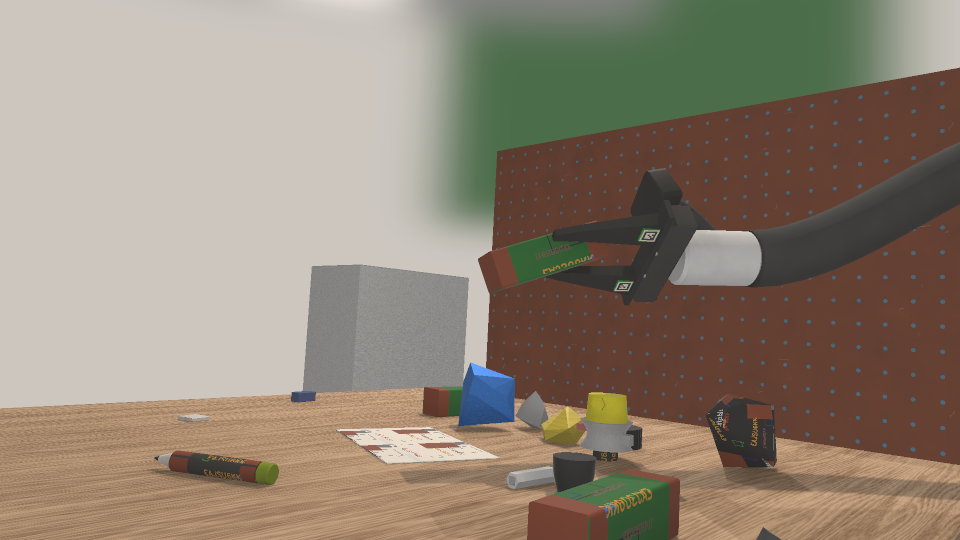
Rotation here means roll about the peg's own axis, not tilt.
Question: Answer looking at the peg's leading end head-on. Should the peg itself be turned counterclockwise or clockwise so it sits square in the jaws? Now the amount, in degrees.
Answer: Counterclockwise, 29°
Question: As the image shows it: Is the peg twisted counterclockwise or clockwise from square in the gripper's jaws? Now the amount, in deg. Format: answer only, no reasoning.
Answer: Clockwise, 29°
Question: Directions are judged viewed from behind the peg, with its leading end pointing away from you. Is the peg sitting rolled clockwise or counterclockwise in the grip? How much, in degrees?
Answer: Counterclockwise, 29°
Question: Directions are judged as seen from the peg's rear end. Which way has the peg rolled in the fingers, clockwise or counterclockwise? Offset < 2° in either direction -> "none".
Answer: Counterclockwise
